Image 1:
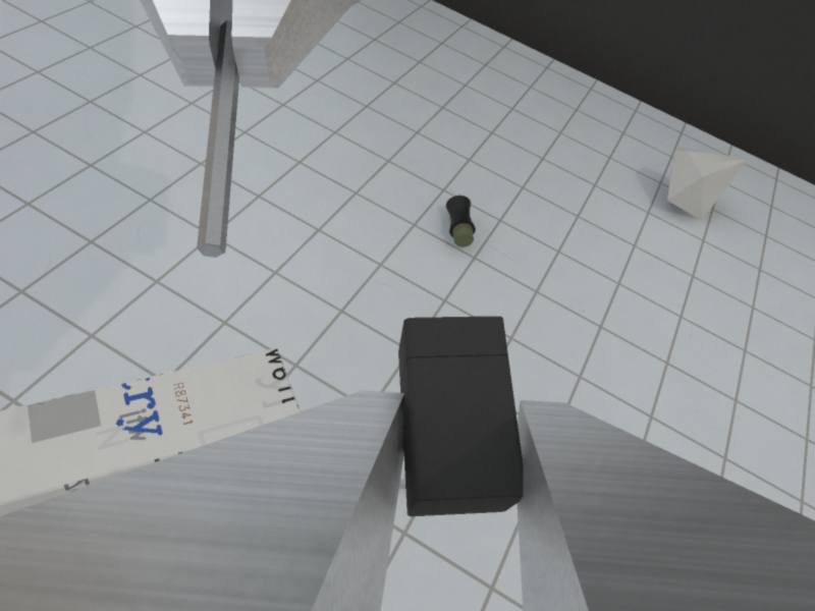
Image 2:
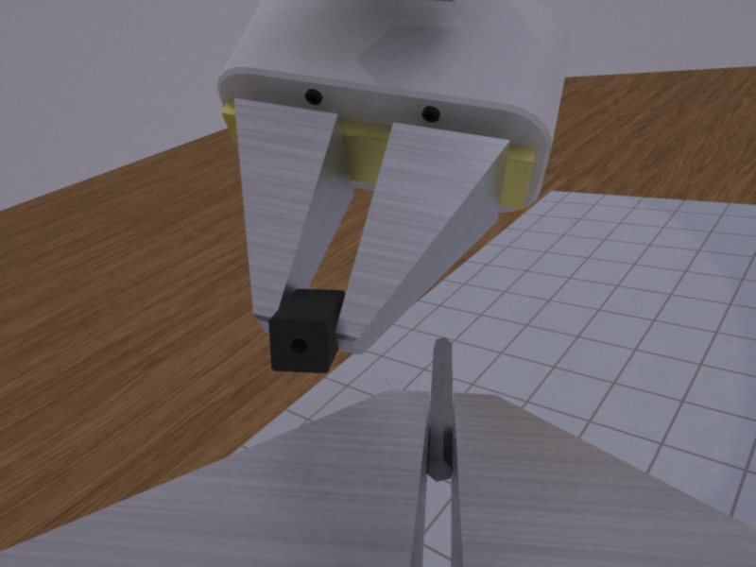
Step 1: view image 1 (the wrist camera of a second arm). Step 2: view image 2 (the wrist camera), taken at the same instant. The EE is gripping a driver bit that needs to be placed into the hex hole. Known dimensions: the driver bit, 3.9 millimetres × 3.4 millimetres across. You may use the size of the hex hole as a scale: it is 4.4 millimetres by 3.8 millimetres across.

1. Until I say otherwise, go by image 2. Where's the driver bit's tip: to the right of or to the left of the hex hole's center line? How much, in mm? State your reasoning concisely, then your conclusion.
Tip at x=442, y=345, hex hole at x=298, y=346
Gap along the axis ≈ 10.9 mm
Pushed straight in, it lands at x=443, y=326
Its miss has a component of 129.7 px right
Scale that way ≈ 4.39 px/mm
Offset = 129.7 / 4.39 = 29.5 mm
Final answer: right, 29.5 mm

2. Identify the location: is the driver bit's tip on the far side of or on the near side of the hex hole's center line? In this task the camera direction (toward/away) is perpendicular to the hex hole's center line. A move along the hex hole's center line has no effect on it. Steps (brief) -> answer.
Image 2: tip at x=442, y=345, hex hole at x=298, y=346
Image 1: tip at x=211, y=251, hex hole at x=448, y=336
Let g be the gap along the axis, d the offset away from image 2's camera, and s the offset to the right in image 2
s ≈ 29.6 mm
In image 2 it looks -15.8 mm out along the axis: 0.45 g + 0.87 d - 0.21 s = -15.8
In image 1 it looks 14.6 mm out along the axis: 0.92 g - 0.38 d - 0.06 s = 14.6
Solving: g = 10.9 mm, d = -16.7 mm
Final answer: near side

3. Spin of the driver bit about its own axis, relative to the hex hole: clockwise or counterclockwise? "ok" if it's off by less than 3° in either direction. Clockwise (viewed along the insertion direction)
counterclockwise
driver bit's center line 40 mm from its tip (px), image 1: x=230, y=45
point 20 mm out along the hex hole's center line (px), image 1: x=437, y=220
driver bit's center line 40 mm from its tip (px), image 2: x=440, y=453
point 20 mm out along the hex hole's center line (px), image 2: x=274, y=384
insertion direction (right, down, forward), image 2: [0.11, -0.28, 0.95]
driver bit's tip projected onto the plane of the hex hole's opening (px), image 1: x=204, y=322
